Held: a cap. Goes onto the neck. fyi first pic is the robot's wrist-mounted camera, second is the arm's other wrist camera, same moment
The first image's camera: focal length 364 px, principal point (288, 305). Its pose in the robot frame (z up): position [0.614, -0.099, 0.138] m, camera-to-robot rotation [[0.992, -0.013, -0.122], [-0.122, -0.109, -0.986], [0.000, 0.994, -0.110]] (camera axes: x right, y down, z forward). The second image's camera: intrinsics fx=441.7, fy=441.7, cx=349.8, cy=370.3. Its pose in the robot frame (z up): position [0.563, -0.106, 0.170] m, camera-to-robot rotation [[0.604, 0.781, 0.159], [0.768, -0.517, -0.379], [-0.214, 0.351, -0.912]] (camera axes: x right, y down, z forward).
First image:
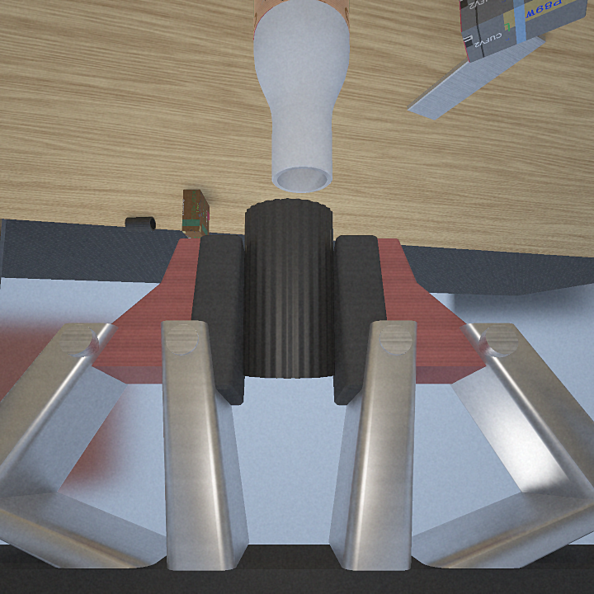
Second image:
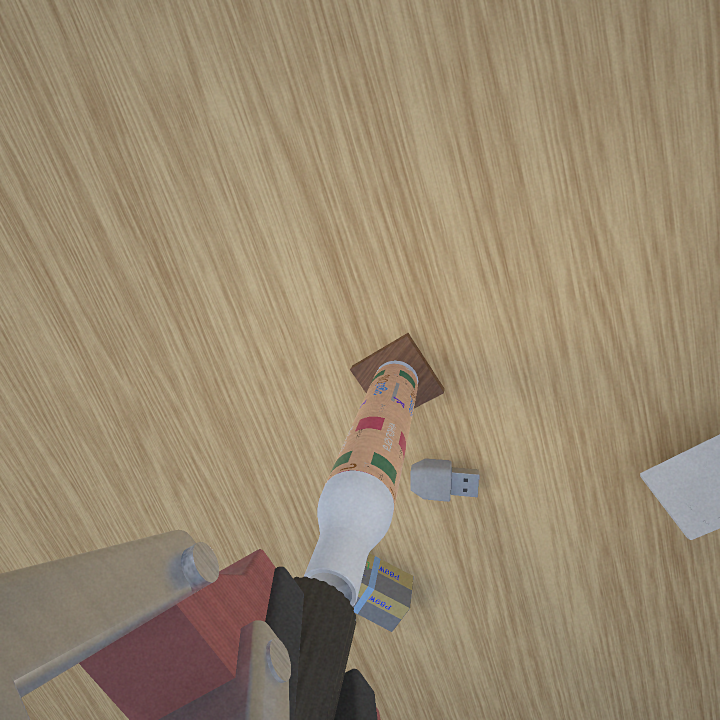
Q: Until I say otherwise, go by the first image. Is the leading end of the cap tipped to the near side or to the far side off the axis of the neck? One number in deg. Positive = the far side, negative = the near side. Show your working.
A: If it were straight, the cap would be seen about 70° from end-on
It's seen about 70° from end-on
Its tail end leans 70 - 70 = 0°
Answer: 0
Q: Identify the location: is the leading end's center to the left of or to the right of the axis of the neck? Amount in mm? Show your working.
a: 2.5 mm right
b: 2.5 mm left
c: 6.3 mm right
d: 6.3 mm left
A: Leading end at (288, 215), neck at (302, 180)
Gap along the axis ≈ 6.8 mm
Pushed straight on, it lands at (288, 180)
Its miss has a component of 13.1 px left
Scale that way ≈ 5.33 px/mm
Offset = 13.1 / 5.33 = 2.5 mm
Answer: b
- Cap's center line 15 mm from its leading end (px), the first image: (288, 295)
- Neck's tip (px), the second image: (329, 591)
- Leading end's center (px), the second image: (312, 611)
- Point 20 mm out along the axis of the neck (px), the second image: (295, 695)
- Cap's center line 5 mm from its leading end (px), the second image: (304, 636)
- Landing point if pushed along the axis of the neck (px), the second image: (322, 581)
